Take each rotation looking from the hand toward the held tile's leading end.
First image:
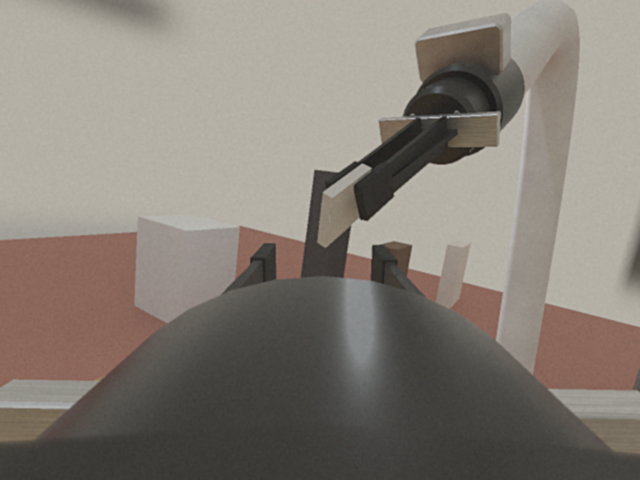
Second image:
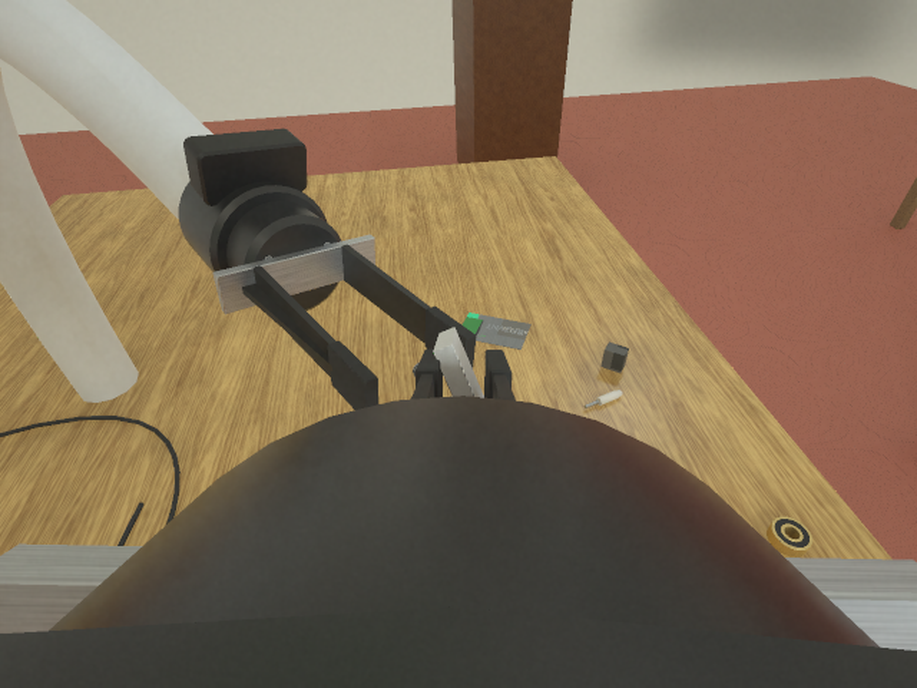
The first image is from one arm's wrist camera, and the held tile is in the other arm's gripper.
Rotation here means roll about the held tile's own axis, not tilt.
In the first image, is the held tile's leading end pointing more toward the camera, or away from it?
toward
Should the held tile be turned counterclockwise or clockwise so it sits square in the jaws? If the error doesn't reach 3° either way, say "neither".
clockwise
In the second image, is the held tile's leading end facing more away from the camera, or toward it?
away
